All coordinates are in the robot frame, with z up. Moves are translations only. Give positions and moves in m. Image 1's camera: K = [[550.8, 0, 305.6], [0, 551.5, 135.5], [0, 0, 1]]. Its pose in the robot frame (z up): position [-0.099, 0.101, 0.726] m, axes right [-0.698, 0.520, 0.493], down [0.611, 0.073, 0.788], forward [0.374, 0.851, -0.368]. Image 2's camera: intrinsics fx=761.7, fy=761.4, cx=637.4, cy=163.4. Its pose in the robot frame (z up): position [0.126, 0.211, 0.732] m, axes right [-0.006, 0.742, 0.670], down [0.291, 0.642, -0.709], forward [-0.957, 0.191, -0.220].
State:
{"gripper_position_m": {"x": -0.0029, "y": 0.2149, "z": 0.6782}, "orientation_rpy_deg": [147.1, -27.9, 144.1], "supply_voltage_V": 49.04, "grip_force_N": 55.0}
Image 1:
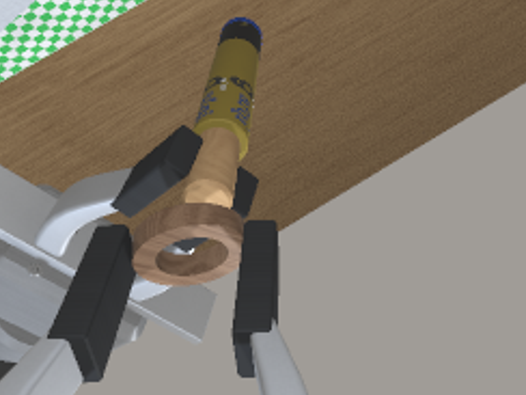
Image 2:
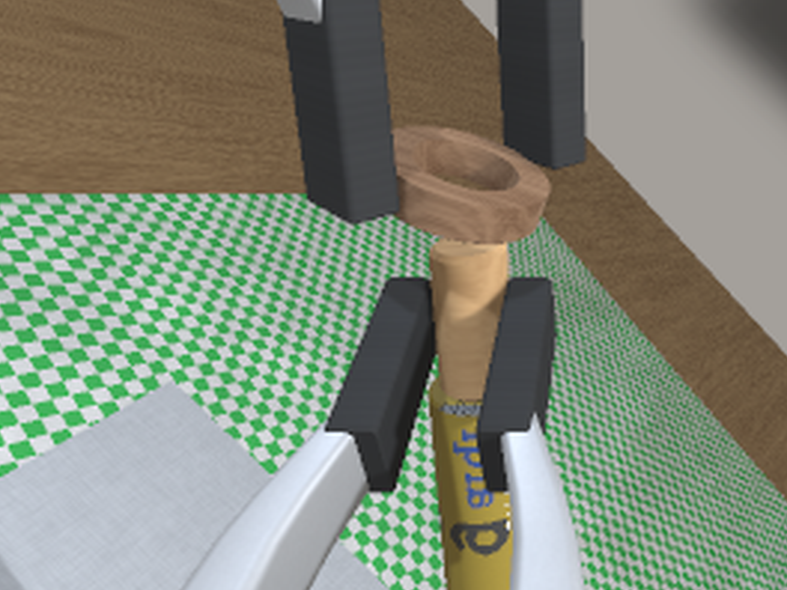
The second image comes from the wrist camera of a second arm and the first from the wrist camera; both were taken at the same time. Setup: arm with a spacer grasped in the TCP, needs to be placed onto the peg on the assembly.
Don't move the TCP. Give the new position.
{"x": -0.0029, "y": 0.2149, "z": 0.6782}
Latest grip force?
55.0 N
